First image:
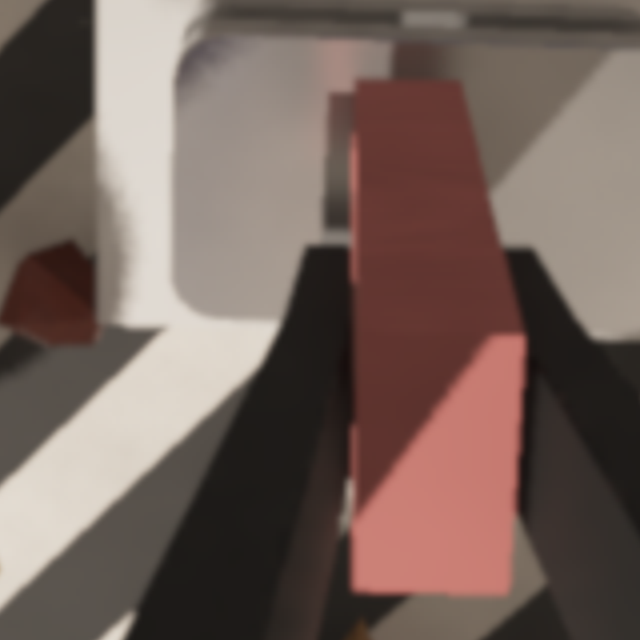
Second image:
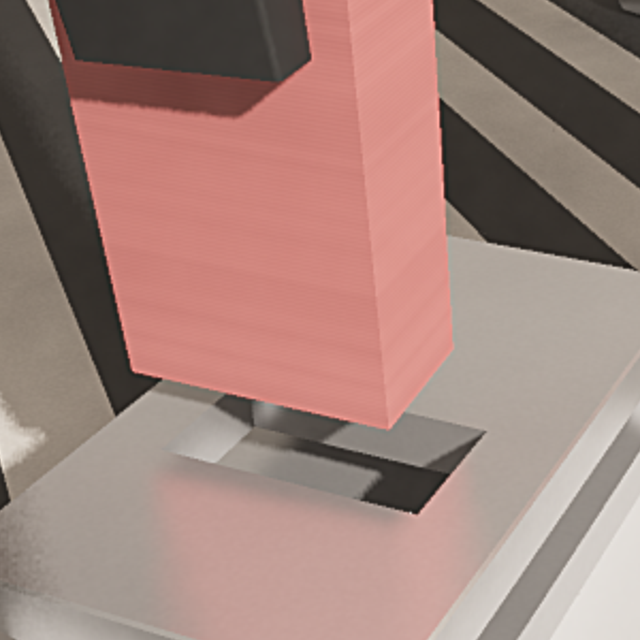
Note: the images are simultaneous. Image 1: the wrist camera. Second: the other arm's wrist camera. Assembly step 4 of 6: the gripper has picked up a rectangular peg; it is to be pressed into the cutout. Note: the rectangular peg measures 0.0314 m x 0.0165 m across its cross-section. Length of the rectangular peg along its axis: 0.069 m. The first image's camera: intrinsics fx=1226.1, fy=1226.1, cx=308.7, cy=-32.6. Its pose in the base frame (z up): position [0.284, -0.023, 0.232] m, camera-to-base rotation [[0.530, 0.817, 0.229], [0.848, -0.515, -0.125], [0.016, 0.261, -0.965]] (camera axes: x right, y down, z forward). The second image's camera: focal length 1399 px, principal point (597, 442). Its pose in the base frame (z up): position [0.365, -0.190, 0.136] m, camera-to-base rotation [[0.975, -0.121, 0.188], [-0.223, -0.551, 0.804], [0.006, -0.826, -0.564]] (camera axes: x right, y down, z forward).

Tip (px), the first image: (405, 172)
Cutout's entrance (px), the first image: (375, 184)
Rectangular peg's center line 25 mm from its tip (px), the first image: (413, 253)
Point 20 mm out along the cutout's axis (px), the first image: (384, 242)
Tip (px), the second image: (295, 360)
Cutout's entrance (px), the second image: (325, 440)
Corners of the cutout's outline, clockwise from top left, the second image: (161, 449), (246, 375), (487, 431), (417, 515)
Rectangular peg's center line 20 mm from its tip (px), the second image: (272, 199)
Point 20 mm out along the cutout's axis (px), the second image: (306, 281)
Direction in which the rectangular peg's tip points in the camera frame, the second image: [-0.01, 0.80, 0.60]
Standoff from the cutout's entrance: 7 mm
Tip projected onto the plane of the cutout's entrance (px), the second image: (302, 412)
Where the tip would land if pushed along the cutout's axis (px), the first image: (401, 154)
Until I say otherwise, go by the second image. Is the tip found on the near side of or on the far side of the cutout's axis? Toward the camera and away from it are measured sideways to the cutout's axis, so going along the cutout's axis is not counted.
Far side
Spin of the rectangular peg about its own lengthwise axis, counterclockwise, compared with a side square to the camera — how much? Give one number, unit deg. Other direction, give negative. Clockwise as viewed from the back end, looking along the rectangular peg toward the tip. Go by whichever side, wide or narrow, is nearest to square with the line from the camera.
-33
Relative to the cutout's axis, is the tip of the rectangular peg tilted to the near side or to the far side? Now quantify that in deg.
Far side, 3°
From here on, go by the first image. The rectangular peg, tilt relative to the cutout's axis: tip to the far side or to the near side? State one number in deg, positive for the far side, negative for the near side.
-1
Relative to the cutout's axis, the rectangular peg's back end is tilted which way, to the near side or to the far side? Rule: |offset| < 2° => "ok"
ok
